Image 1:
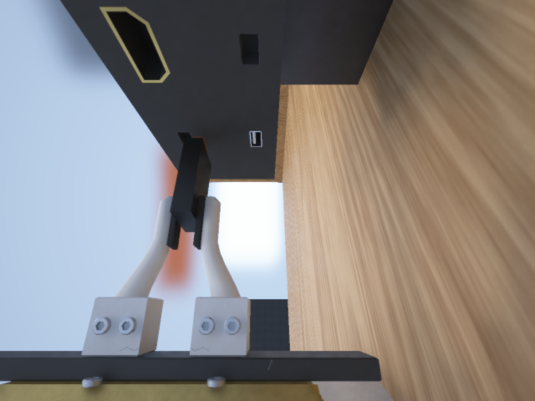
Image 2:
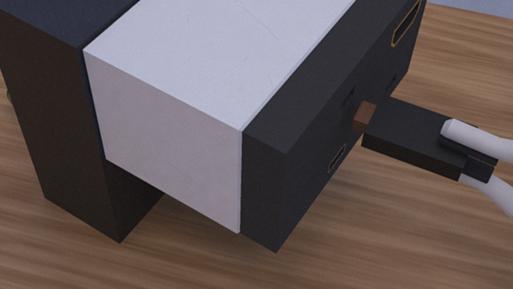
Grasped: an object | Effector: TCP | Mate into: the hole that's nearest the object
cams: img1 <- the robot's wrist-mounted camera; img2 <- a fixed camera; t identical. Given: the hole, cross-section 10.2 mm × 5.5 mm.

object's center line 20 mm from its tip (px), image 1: [194, 179]
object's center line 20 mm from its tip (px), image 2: [411, 133]
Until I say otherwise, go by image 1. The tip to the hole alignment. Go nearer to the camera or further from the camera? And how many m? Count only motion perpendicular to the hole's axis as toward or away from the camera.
0.0043 m further
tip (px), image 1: [200, 143]
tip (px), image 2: [356, 114]
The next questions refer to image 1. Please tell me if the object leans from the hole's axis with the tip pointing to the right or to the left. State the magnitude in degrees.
2.4° right
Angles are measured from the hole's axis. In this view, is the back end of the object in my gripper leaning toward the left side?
Yes
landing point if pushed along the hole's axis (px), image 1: [201, 136]
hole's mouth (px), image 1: [186, 139]
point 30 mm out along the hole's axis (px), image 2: [427, 136]
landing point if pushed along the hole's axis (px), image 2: [347, 110]
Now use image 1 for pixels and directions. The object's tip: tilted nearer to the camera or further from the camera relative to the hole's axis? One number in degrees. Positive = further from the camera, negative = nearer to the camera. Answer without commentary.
7.3
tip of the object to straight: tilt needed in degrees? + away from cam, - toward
-7.3°
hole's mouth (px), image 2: [347, 99]
